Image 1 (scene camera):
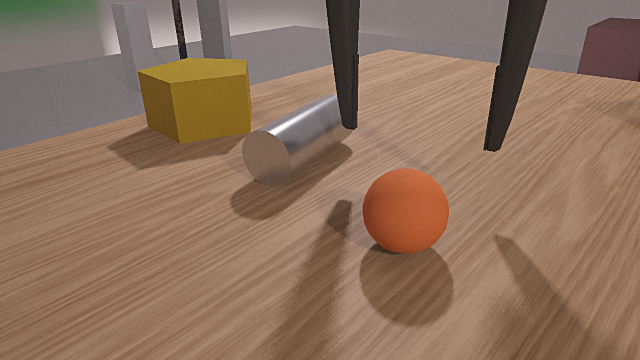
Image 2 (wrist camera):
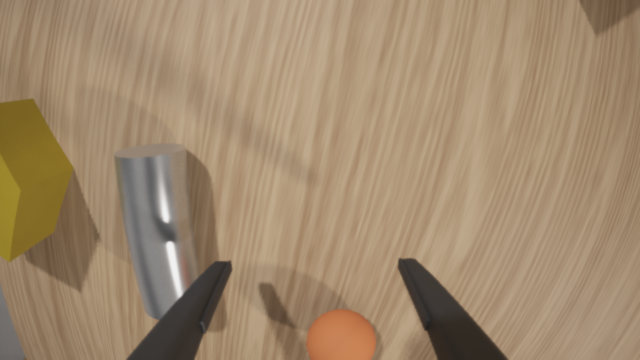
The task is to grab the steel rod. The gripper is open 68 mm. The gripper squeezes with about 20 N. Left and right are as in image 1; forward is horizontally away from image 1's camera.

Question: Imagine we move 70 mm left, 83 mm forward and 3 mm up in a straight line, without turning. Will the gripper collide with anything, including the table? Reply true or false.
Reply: true
